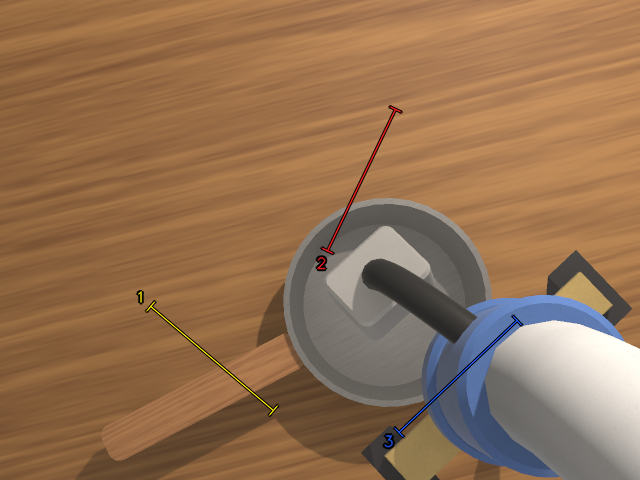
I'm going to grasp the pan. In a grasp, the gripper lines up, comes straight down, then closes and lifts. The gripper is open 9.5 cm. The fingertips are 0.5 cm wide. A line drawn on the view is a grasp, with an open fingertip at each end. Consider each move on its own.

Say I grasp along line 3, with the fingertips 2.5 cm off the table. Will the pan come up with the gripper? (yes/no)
no

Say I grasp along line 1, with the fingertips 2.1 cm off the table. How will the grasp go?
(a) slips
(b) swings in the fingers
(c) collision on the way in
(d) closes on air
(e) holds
b
